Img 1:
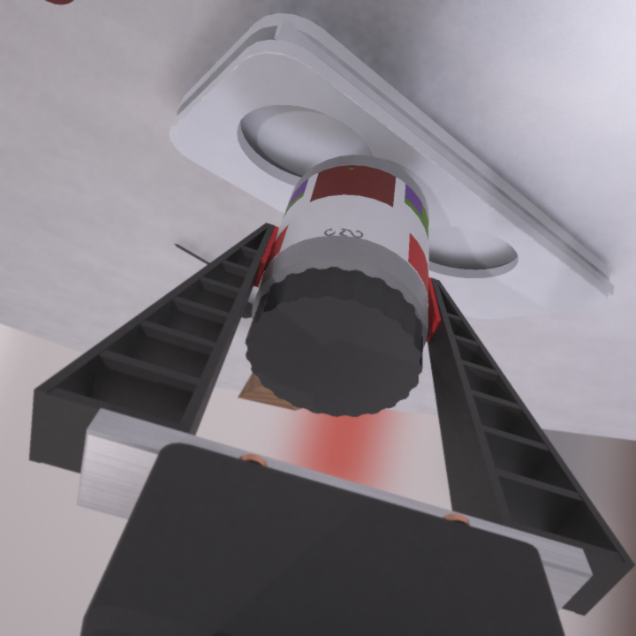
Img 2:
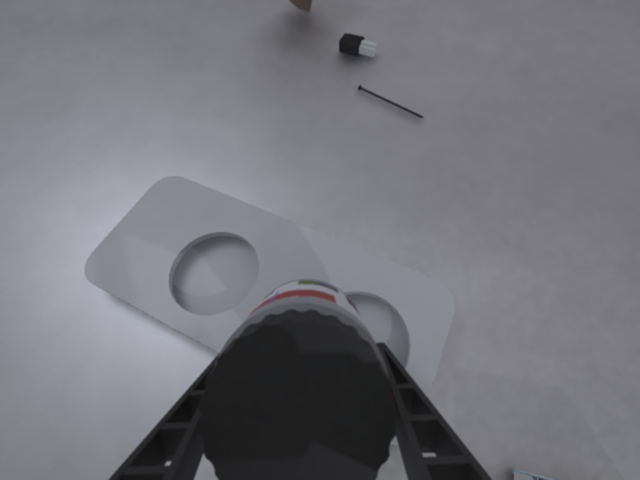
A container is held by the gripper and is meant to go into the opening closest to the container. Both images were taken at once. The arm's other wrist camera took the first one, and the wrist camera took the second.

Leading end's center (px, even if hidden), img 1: [357, 217]
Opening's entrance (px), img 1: [305, 153]
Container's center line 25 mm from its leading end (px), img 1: [350, 256]
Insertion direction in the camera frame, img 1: [0.24, -0.93, 0.28]
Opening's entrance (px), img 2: [358, 339]
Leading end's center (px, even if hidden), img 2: [307, 333]
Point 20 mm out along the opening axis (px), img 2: [361, 330]
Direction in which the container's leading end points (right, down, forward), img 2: [-0.01, 0.00, 1.00]
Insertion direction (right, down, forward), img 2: [0.04, 0.48, 0.88]
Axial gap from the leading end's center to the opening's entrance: 1.96 cm
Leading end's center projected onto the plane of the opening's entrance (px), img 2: [309, 341]
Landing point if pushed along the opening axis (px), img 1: [368, 173]

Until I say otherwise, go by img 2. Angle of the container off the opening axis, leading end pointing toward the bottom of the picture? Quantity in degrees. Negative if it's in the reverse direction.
-29

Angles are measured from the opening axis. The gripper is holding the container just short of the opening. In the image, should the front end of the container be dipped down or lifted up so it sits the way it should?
down

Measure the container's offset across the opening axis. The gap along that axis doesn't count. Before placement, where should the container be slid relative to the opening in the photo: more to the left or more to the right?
It should be slid more to the right.

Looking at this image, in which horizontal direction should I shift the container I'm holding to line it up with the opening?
To the right.

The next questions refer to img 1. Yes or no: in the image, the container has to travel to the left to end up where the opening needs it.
Yes
